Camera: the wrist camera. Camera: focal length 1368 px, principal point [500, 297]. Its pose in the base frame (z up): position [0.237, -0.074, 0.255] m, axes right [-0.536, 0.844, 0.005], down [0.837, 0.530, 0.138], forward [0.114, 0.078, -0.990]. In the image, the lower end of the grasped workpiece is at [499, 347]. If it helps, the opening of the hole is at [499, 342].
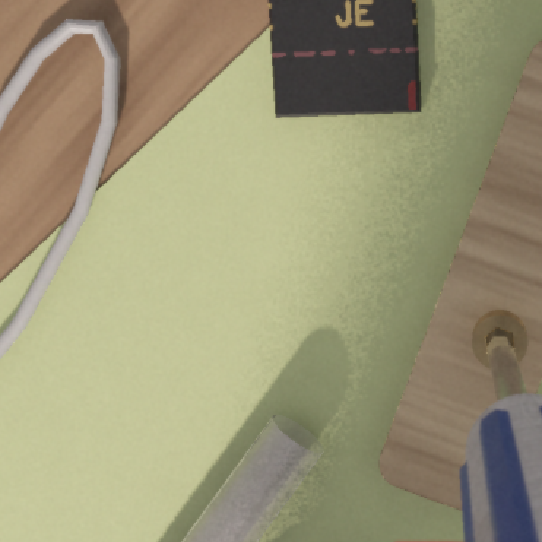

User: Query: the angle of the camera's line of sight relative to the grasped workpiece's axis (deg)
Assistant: 11°
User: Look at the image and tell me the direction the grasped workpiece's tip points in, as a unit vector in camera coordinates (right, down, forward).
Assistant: [-0.05, -0.15, 0.99]
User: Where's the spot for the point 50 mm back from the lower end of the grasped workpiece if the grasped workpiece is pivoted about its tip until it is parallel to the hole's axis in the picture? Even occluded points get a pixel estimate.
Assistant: [501, 409]
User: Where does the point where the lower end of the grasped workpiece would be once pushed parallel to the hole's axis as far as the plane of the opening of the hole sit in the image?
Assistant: [499, 343]
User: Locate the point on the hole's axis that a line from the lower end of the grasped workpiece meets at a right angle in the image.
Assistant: [500, 346]
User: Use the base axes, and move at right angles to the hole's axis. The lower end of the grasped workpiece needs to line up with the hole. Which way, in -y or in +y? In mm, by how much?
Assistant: 0 mm
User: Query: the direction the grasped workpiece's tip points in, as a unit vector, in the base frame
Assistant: [0.01, -0.04, -1.00]
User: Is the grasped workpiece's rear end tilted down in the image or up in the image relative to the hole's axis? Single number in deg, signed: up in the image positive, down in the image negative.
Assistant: -1
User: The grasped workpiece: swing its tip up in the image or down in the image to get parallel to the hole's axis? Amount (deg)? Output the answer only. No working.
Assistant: down, 1°
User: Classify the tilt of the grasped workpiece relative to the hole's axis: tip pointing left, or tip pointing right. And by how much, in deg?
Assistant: left, 3°
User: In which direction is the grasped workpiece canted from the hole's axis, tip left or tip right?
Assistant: left
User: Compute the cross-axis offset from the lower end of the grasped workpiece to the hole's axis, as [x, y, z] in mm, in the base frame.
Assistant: [-0.2, 0.0, 0.0]
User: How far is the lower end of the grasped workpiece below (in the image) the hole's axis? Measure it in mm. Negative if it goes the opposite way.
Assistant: 0
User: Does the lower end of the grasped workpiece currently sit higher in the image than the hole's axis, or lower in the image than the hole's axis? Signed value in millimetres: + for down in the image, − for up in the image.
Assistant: 0
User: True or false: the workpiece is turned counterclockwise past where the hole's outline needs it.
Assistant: True
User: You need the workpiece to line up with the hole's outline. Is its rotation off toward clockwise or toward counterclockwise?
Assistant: It's off toward counterclockwise.
